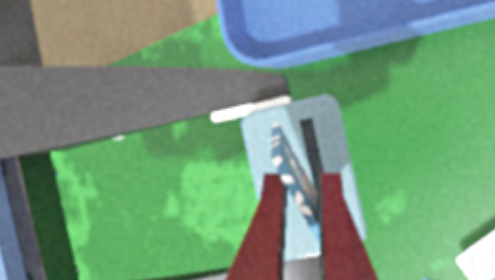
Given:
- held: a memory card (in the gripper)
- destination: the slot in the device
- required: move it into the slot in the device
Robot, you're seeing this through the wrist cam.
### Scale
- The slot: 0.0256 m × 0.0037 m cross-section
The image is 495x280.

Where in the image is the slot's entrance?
x=315, y=164
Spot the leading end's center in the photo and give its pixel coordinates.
x=296, y=163
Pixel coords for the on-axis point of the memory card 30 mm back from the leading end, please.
x=301, y=201
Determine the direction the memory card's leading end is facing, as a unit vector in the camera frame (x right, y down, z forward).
[-0.05, -0.25, 0.97]
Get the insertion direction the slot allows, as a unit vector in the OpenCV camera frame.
[0.00, -0.03, 1.00]
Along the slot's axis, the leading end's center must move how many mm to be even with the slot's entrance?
Unclear from nearly end-on: about 0 to 11 mm. A side view would settle it.
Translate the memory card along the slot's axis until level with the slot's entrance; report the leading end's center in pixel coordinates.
x=297, y=162
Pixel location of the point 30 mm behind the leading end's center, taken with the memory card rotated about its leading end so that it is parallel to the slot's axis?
x=295, y=171
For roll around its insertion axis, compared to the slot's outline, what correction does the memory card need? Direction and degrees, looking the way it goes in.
Clockwise 16°
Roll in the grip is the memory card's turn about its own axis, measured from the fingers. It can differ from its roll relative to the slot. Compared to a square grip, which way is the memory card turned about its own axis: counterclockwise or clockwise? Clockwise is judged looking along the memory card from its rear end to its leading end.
counterclockwise
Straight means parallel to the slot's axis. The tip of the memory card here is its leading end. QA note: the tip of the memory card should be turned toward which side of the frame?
Right
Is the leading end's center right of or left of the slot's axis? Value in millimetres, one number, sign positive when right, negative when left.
-5
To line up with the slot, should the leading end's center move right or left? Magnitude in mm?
right, 5 mm
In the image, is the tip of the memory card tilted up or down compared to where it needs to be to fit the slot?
up
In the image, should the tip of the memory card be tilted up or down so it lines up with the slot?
down
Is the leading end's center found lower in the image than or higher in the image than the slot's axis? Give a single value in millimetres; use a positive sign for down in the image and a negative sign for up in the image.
-1
